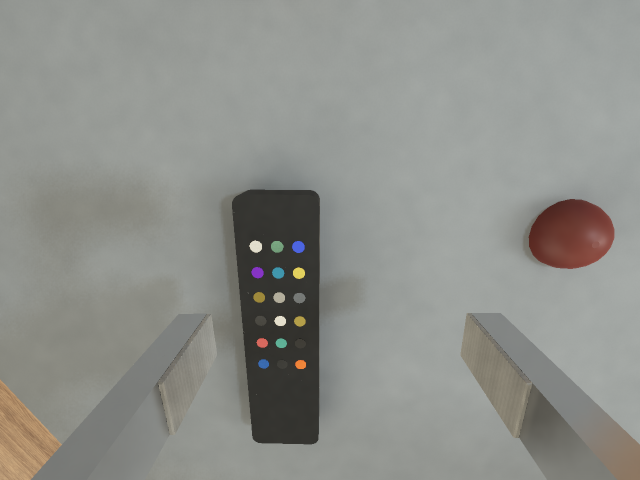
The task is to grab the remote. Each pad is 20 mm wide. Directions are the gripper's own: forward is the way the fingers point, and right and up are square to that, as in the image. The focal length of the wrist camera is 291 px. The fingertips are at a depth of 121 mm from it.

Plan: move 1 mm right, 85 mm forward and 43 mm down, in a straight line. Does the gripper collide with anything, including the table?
Yes
